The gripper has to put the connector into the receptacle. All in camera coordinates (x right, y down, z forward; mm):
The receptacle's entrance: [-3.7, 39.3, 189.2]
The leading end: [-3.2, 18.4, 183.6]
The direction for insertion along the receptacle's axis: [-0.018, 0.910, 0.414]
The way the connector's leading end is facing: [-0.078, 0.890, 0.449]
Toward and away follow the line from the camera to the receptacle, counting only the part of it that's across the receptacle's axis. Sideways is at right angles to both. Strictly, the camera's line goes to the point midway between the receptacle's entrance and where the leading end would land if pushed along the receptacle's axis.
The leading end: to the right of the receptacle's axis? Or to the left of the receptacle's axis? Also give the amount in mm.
Right, 0.2 mm
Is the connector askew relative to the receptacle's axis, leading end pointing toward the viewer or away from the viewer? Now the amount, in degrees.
Away, 2.3°
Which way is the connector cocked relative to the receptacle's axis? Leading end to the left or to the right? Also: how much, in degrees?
Left, 3.4°
